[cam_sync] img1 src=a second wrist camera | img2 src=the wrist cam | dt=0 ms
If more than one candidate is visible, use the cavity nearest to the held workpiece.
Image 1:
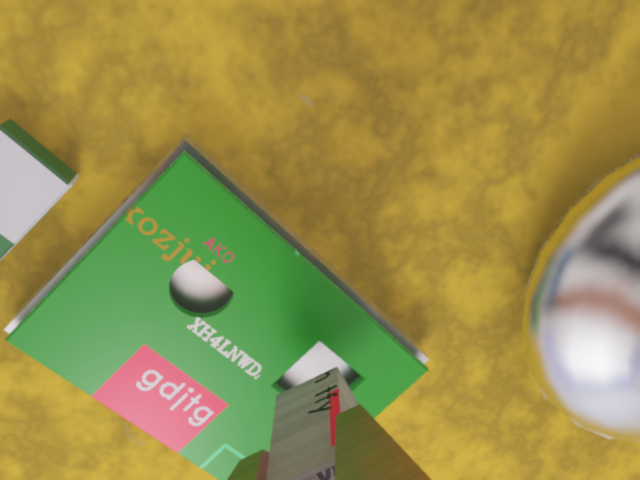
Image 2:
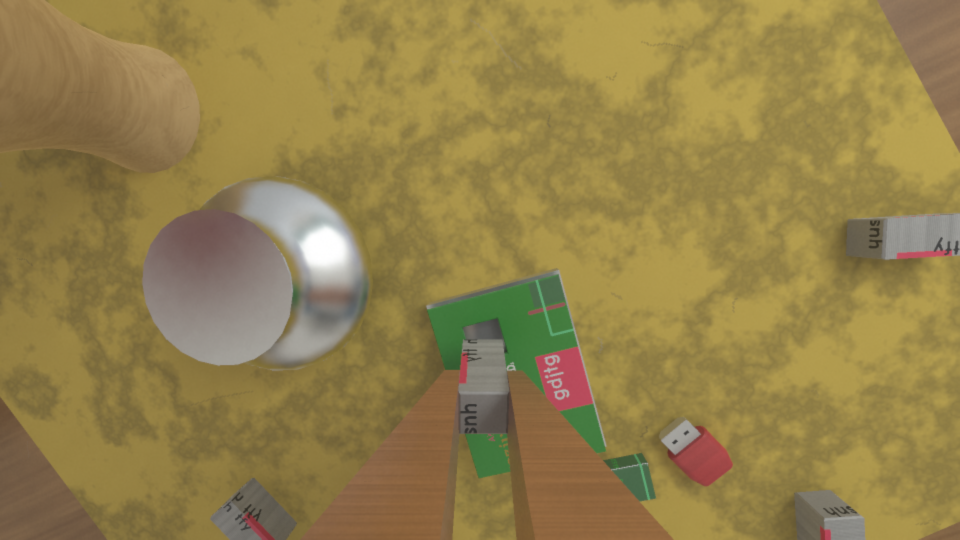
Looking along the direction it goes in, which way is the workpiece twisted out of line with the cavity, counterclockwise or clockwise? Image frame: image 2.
It's twisted 17° clockwise out of line.
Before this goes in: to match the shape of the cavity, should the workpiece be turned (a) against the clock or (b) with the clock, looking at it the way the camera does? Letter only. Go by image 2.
a
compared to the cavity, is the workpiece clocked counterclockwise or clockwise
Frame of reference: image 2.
clockwise
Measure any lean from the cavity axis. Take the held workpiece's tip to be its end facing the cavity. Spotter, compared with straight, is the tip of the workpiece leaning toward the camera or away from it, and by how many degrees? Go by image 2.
Toward the camera, 8°
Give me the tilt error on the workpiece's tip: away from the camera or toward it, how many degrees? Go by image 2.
Toward the camera, 8°
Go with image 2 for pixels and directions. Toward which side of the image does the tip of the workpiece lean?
Left
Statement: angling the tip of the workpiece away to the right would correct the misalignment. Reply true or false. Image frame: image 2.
true
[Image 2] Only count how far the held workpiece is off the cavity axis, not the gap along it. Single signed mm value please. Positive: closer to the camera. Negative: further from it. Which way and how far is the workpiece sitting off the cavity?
-2.1
